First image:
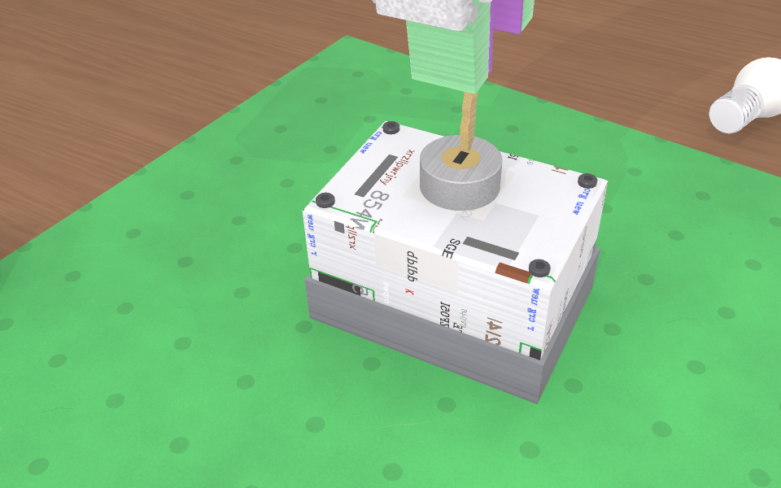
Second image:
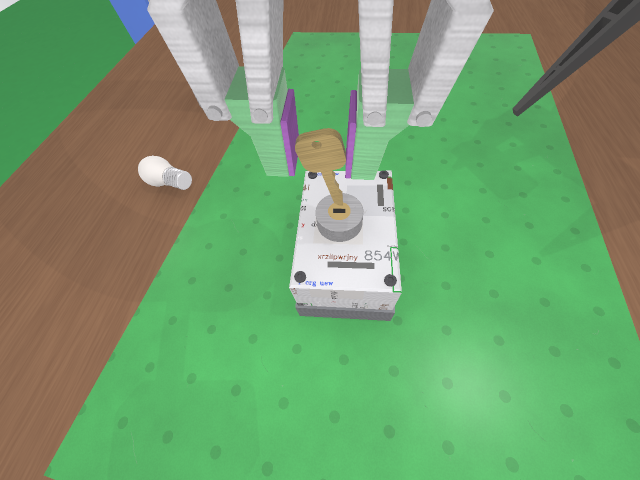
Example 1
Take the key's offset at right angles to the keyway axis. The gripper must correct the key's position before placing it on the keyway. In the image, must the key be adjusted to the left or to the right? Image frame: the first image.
To the left
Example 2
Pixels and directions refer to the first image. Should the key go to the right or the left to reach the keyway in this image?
The left
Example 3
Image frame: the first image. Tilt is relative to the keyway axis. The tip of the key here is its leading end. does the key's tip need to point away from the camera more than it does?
yes
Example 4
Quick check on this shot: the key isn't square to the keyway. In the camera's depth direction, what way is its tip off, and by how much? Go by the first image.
Toward the camera, 12°
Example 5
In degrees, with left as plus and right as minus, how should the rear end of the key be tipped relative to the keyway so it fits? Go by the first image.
+2°
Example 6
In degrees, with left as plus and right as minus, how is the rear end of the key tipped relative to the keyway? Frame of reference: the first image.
-2°
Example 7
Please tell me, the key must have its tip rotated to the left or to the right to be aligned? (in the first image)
To the right.
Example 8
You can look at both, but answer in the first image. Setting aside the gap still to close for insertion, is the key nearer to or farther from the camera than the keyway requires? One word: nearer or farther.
nearer
